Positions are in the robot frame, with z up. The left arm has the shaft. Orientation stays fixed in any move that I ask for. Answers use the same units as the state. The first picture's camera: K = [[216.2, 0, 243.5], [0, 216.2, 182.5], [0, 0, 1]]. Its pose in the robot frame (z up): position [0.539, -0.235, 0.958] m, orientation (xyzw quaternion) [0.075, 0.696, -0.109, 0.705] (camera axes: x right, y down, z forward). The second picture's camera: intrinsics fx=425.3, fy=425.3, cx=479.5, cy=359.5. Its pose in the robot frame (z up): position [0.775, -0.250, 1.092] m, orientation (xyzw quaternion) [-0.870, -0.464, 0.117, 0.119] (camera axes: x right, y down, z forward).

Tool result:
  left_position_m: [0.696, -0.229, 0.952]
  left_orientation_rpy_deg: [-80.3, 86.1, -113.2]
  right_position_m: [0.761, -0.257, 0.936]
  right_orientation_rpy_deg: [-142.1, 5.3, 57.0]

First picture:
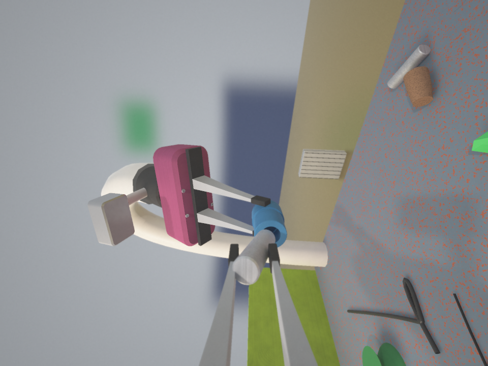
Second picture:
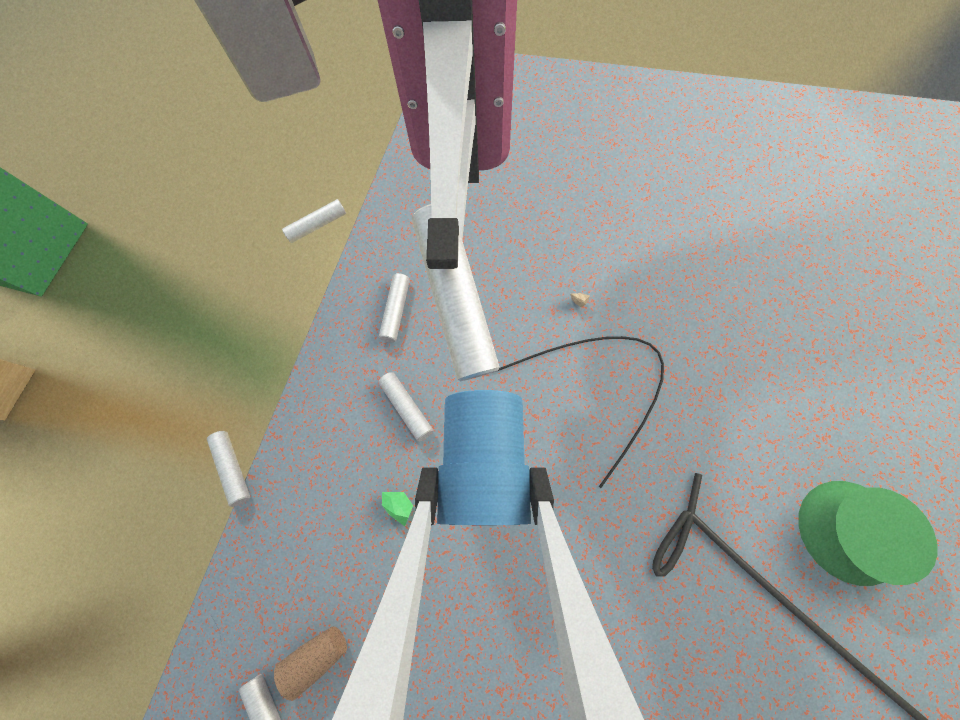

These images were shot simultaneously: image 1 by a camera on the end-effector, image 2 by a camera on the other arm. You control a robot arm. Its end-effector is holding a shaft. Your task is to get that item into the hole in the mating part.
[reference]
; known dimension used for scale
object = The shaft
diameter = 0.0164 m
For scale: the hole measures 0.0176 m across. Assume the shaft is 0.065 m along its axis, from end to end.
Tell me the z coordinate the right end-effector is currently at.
0.936
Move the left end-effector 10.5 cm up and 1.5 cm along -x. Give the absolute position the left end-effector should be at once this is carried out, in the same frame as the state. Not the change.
[0.681, -0.229, 1.057]
